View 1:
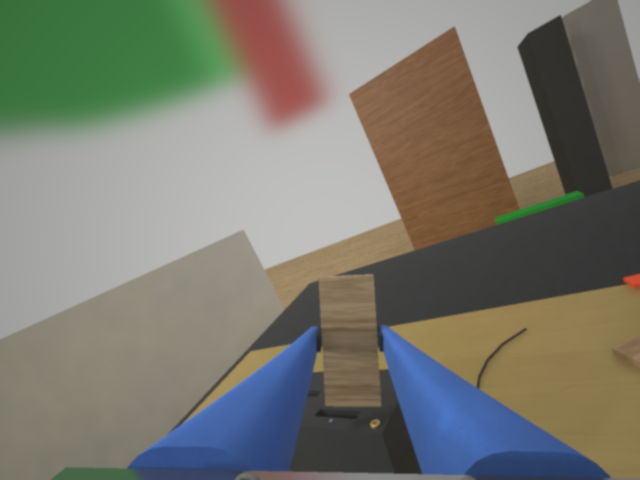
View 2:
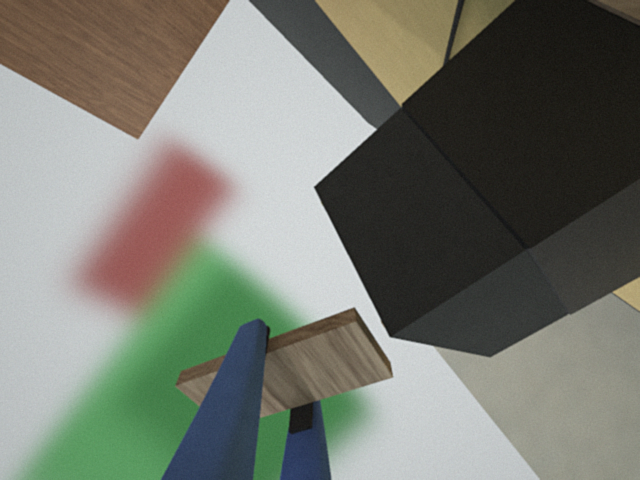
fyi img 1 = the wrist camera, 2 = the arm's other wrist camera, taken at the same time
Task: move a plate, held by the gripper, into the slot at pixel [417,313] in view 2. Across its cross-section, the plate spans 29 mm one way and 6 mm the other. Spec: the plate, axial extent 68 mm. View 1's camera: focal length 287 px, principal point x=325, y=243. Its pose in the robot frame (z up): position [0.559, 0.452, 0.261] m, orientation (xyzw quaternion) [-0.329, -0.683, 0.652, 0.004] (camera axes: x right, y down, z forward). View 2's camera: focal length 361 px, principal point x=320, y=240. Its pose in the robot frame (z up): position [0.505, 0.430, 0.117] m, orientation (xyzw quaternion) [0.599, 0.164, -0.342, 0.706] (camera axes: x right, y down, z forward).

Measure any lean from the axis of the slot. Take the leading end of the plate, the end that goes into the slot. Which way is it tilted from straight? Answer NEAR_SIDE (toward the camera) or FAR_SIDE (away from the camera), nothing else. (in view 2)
FAR_SIDE

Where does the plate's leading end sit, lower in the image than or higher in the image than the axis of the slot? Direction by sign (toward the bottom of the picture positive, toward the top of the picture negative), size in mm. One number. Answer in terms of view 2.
0.5

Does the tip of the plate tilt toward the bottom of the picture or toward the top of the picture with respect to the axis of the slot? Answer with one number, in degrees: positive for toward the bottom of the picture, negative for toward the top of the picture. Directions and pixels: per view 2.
13

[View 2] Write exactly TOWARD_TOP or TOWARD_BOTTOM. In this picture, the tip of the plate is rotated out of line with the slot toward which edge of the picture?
TOWARD_BOTTOM

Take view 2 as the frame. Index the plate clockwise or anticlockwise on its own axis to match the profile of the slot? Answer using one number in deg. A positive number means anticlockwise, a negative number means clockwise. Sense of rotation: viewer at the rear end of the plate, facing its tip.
-28

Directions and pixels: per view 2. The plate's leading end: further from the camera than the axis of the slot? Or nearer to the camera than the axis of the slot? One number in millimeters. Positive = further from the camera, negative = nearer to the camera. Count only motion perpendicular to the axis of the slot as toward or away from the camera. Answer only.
-20.8

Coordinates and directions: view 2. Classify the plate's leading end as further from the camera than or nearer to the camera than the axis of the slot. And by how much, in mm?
20.8 mm nearer
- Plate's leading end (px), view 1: x=353, y=403
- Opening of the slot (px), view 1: x=337, y=412
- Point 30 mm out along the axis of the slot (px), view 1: x=320, y=364
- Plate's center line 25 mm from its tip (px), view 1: x=350, y=355
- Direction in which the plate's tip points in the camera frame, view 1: [0.05, 1.00, -0.03]
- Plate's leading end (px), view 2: x=375, y=343
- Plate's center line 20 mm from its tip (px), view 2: x=318, y=362
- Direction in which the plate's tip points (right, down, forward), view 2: [0.88, -0.39, -0.27]
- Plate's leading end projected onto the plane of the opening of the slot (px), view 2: x=403, y=325
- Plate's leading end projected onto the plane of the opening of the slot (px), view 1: x=360, y=423
